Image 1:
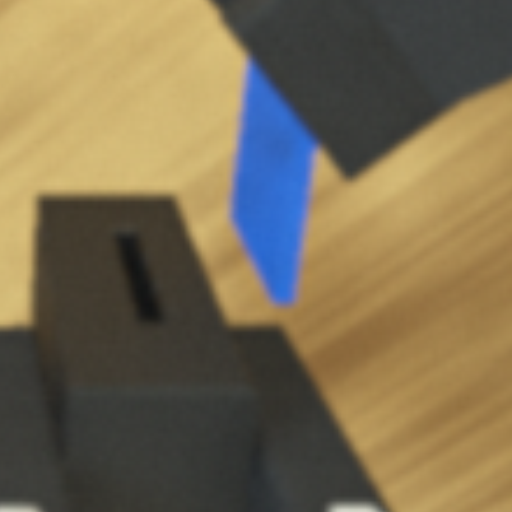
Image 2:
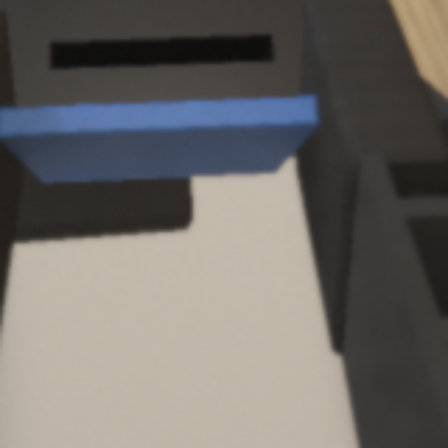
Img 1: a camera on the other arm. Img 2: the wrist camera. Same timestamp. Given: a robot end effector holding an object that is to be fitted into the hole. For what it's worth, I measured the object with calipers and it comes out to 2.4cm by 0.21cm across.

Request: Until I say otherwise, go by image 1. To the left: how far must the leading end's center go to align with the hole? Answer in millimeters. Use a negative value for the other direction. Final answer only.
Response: 12.7

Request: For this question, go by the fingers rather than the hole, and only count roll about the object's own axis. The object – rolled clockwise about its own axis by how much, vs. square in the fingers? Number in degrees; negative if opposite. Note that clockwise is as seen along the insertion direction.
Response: -0.3
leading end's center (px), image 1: (258, 257)
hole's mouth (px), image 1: (138, 273)
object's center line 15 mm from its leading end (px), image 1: (275, 125)
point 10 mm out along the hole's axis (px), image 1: (145, 188)
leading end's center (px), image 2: (160, 168)
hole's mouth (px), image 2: (162, 51)
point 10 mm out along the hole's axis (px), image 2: (162, 29)
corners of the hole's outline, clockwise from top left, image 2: (51, 43), (272, 35), (273, 60), (51, 68)
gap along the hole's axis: 2.3 mm
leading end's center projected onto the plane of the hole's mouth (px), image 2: (160, 170)
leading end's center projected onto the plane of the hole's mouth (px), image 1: (256, 276)

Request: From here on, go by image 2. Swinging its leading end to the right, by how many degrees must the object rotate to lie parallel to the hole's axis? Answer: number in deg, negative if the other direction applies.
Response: 0.0

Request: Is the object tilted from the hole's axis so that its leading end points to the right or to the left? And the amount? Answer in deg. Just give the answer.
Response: 0.0°
